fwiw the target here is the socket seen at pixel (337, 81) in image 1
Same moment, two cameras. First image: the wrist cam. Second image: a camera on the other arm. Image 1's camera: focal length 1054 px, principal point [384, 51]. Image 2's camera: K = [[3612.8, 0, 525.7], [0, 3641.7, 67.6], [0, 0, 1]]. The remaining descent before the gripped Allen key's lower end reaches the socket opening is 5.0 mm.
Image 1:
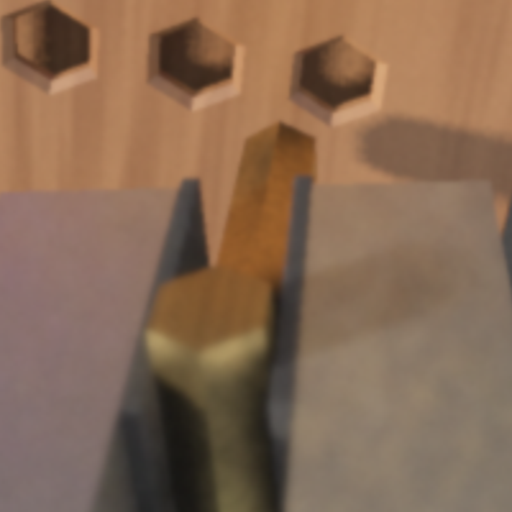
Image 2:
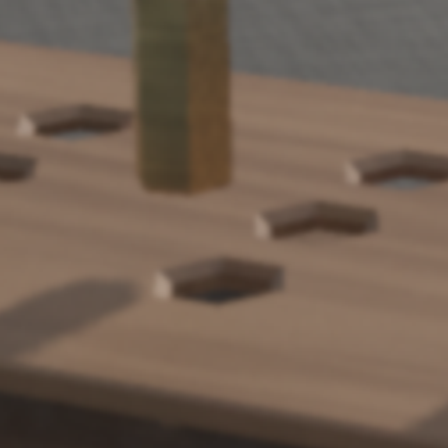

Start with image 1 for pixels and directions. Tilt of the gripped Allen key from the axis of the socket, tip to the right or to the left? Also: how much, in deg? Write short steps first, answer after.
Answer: Tip at [282, 152]
30 mm back along its center line: [241, 392]
If it were straight, that would be at [251, 394]
The difference has a component of 10.3 px to the left
At about 14.85 px/mm, that's 10.3 / 14.85 = 0.7 mm
Its tail end leans asin(0.7 / 30) = 1° that way, so its tip points to the right
Answer: 1 deg right
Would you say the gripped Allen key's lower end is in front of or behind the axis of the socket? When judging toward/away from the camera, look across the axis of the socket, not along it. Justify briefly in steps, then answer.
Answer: Image 1: tip at [282, 152], socket at [337, 81]
Image 2: tip at [184, 183], socket at [220, 280]
Let g be the gap along the axis, d the offset away from image 1's camera, and s the offset to the right in image 1
s ≈ -4.6 mm
In image 1 it looks 6.8 mm out along the axis: 0.49 g + 0.87 d + 0.04 s = 6.8
In image 2 it looks 6.9 mm out along the axis: 0.94 g + 0.17 d - 0.29 s = 6.9
Solving: g = 5.0 mm, d = 5.2 mm
Answer: Behind
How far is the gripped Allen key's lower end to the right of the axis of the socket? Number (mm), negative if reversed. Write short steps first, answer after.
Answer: Tip at [282, 152], socket at [337, 81]
Gap along the axis ≈ 5.0 mm
Pushed straight in, it lands at [285, 124]
Its miss has a component of 47.6 px to the left
Scale that way ≈ 10.42 px/mm
Offset = 47.6 / 10.42 = 4.6 mm
Answer: -4.6
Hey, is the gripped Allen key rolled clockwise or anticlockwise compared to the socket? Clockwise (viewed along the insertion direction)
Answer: Anticlockwise
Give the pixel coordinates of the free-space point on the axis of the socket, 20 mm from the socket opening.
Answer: [331, 206]
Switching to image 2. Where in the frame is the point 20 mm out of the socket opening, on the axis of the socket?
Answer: [208, 1]
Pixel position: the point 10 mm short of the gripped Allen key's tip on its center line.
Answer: [180, 46]
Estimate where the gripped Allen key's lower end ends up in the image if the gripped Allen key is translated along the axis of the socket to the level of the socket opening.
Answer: [187, 250]
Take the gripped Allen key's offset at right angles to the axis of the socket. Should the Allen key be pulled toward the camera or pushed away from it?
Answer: pulled
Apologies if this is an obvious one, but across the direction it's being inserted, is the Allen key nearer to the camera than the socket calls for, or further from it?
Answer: further
